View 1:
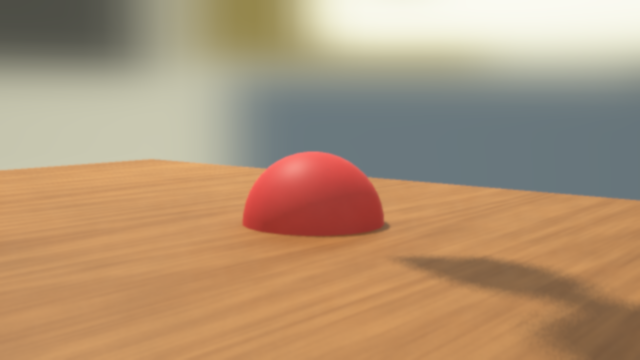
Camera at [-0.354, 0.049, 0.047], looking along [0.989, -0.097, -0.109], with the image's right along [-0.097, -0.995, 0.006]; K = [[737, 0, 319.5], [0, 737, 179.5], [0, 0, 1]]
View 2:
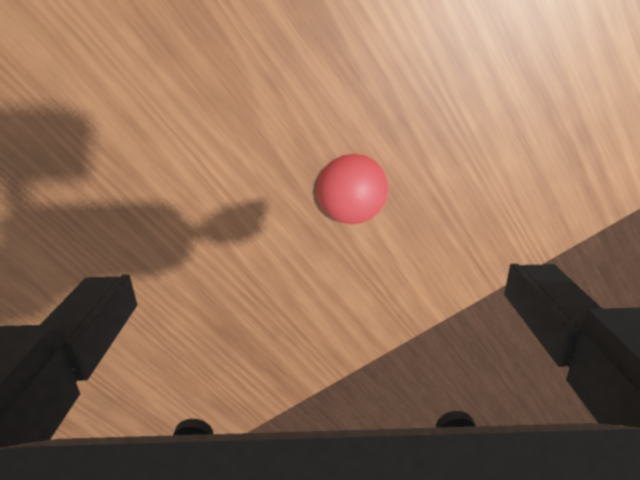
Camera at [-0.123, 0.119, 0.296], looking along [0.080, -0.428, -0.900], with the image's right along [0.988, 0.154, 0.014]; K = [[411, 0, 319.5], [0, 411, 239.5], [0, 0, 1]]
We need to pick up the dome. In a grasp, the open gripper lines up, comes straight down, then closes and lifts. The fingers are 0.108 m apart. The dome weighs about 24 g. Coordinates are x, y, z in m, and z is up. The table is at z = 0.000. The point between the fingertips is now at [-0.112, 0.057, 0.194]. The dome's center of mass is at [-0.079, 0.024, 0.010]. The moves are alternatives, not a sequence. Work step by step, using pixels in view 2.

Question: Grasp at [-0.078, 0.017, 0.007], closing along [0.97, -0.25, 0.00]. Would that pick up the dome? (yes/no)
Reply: Open fingertips: [285, 174] and [415, 227]
Their height above the table: 0.007 m
Way in: clear.
The fingers overlap it by 0.020 m from their tips.
Width at the pads: 0.050 m
Once gripped, the pads press on it about 20° from head-on.
Weight: about 24 g
Center of mass: [353, 193], 0.007 m horizontally from the middle of where it's gripped
The pads can hold that.
Answer: yes

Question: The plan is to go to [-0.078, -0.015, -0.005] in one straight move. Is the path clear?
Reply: Path of the gripper's tip: [320, 284] to [343, 232]
Height above the table: 0.194 m to -0.005 m
After 0.210 m, a finger hits the table at [412, 225].
Answer: No.
